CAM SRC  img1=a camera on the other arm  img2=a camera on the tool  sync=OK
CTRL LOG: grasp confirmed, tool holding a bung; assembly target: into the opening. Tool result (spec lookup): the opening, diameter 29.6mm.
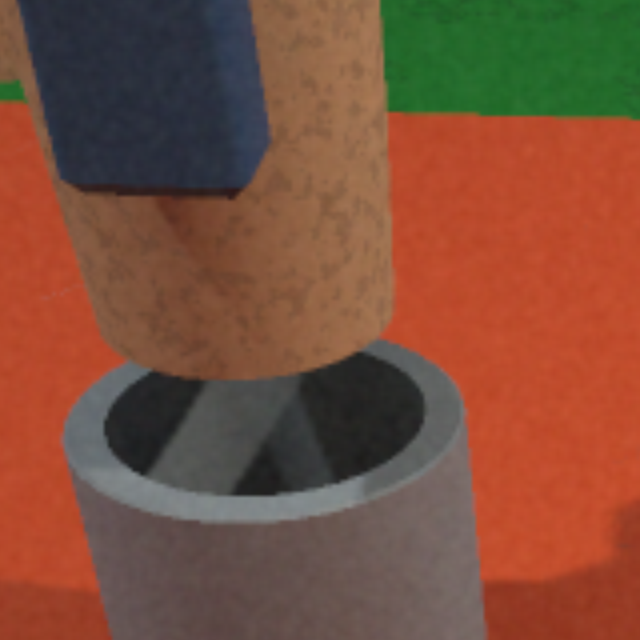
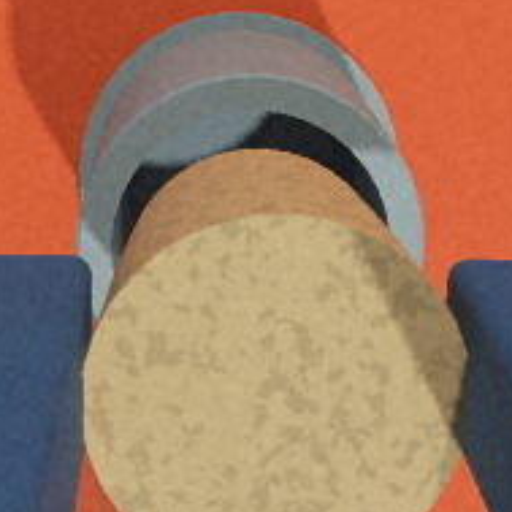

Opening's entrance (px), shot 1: [268, 414]
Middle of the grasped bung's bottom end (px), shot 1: [248, 310]
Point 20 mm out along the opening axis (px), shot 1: [235, 217]
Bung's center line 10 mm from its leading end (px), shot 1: [230, 208]
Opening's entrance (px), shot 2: [251, 250]
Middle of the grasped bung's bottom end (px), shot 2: [255, 279]
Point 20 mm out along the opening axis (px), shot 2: [259, 304]
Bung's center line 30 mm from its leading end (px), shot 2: [272, 380]
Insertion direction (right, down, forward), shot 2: [-0.04, -0.34, 0.94]
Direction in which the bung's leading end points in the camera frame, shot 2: [-0.04, -0.34, 0.94]
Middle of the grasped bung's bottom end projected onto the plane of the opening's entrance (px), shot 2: [251, 251]
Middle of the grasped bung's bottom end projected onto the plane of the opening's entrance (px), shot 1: [266, 414]

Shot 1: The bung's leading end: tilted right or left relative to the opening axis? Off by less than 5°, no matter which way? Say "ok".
ok

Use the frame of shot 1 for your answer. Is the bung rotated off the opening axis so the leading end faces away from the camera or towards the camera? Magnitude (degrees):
0°
